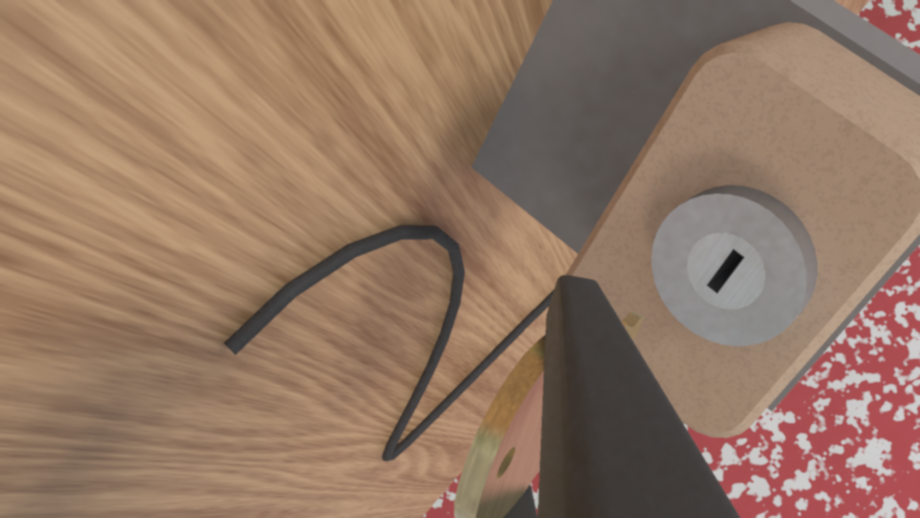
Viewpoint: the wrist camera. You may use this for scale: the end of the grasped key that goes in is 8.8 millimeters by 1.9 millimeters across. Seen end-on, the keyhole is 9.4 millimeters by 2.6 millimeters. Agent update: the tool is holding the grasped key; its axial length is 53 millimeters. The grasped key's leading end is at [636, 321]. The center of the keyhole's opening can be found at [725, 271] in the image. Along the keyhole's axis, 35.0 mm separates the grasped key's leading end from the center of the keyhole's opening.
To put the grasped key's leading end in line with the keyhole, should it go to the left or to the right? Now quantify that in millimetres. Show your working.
Leading end at [636, 321], keyhole at [725, 271]
Gap along the axis ≈ 35.0 mm
Pushed straight in, it lands at [721, 254]
Its miss has a component of 6.0 px to the left
Scale that way ≈ 5.37 px/mm
Offset = 6.0 / 5.37 = 1.1 mm
Answer: Right, 1.1 mm
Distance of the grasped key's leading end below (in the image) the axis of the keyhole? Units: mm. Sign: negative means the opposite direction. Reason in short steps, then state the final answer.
Leading end at [636, 321], keyhole at [725, 271]
Gap along the axis ≈ 35.0 mm
Pushed straight in, it lands at [721, 254]
Its miss has a component of 16.1 px toward the top of the picture
Scale that way ≈ 5.08 px/mm
Offset = 16.1 / 5.08 = 3.2 mm
Answer: -3.2
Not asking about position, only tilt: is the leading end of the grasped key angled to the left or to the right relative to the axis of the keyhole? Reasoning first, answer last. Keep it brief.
Leading end at [636, 321]
50 mm back along its center line: [486, 464]
If it were straight, that would be at [445, 472]
The difference has a component of 42.3 px to the right
At about 7.7 px/mm, that's 42.3 / 7.7 = 5.5 mm
Its rear end leans asin(5.5 / 50) = 6° that way, so its leading end points to the left
Answer: Left
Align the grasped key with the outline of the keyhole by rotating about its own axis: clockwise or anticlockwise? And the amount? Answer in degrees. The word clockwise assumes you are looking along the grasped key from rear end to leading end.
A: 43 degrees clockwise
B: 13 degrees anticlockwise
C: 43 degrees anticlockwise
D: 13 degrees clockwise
D
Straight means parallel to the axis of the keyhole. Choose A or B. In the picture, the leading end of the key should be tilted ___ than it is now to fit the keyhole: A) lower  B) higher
B
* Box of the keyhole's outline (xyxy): [706, 248, 744, 293]
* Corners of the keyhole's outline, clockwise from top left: [733, 248], [744, 257], [717, 293], [706, 285]
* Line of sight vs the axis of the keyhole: 29 degrees
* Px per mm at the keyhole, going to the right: 5.4
